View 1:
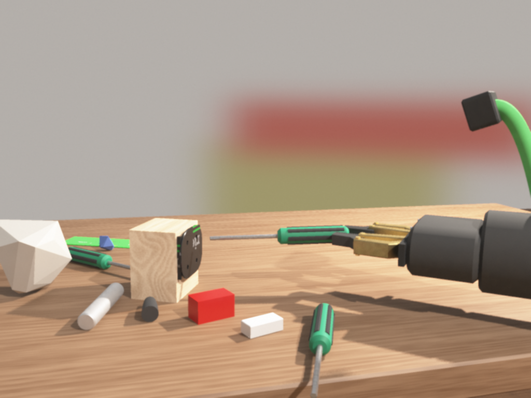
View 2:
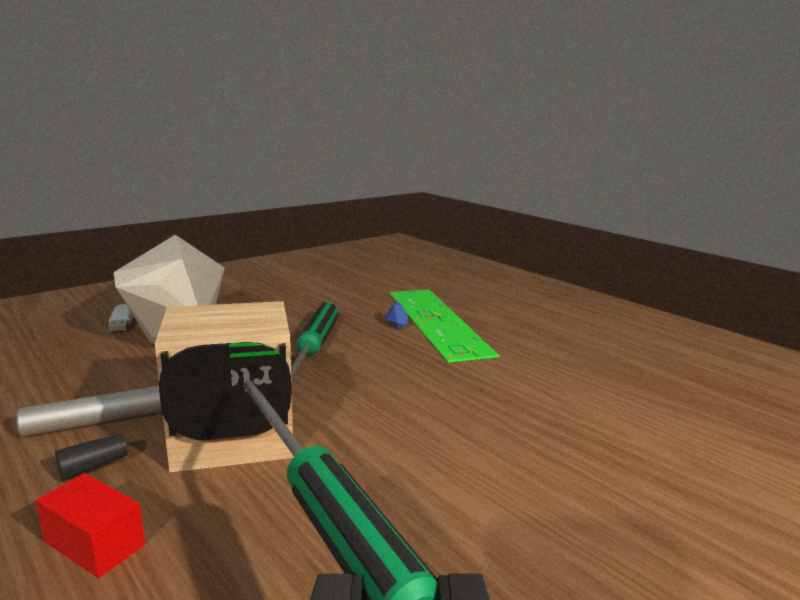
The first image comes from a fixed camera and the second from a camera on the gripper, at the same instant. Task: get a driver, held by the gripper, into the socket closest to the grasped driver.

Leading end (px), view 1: (209, 238)
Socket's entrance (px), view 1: (196, 236)
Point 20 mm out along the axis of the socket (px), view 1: (215, 238)
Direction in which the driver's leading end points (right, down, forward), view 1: [-1.00, 0.03, -0.06]
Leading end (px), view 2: (247, 383)
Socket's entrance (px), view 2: (251, 367)
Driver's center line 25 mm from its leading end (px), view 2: (266, 408)
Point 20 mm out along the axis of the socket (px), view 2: (252, 388)
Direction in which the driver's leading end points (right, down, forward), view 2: [-0.51, -0.28, 0.81]
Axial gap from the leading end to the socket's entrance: 15.0 mm
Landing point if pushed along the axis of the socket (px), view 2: (247, 368)
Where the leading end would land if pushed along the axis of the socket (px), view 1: (195, 237)

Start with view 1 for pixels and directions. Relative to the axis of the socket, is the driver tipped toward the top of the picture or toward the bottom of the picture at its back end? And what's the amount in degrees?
5.6° up

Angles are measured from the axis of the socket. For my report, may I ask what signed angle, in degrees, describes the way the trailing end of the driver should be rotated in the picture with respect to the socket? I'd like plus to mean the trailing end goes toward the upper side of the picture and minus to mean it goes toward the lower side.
-5.6°

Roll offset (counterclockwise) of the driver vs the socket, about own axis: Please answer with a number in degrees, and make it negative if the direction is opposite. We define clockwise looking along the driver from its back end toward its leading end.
2.2

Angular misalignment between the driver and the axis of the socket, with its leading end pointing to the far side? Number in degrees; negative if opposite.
-15.3

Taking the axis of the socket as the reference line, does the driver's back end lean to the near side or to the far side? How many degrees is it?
15.3° to the far side

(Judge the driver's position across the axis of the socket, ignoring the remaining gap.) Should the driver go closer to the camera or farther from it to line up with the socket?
Farther

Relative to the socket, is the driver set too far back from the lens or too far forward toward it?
Too far forward toward the lens, 1.8 mm.

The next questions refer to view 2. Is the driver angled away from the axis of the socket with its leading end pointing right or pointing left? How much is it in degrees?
16.1° left

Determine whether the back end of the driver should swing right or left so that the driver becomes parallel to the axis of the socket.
Left
